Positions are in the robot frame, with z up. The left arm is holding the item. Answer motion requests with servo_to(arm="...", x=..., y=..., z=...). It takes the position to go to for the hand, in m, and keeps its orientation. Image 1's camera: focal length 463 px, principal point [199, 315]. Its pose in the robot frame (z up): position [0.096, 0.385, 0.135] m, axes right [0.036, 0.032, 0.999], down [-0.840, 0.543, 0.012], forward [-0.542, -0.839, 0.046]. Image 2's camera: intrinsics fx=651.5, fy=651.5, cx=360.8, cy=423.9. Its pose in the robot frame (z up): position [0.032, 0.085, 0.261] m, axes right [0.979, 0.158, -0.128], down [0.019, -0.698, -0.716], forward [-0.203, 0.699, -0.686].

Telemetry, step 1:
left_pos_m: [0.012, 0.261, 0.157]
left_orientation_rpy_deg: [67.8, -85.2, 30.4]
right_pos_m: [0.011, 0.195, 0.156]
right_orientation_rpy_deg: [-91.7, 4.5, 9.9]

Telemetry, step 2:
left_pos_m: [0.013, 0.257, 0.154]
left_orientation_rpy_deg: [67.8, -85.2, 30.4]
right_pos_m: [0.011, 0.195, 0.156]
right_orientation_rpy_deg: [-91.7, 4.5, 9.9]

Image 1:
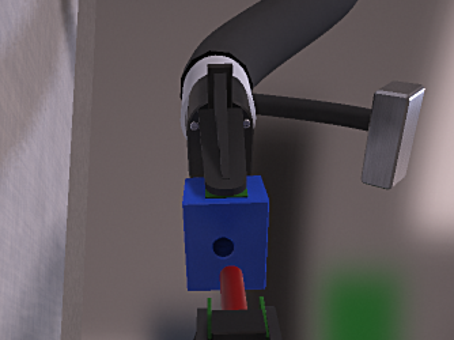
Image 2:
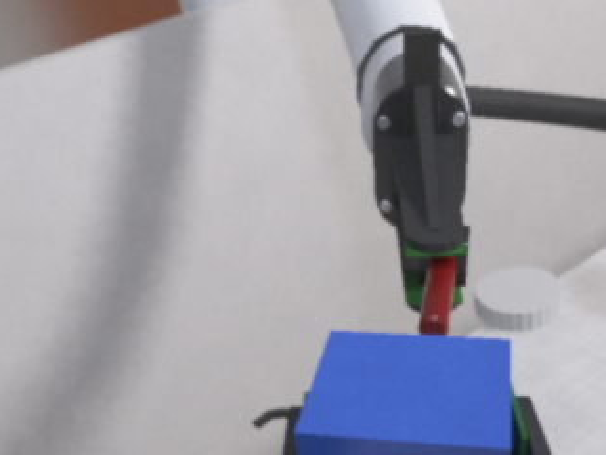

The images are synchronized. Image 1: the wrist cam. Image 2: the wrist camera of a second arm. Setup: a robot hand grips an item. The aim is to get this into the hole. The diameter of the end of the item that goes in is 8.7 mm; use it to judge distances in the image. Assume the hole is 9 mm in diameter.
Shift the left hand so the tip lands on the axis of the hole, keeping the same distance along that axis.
servo_to(arm="left", x=0.012, y=0.257, z=0.152)
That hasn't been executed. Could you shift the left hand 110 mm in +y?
servo_to(arm="left", x=0.013, y=0.367, z=0.154)
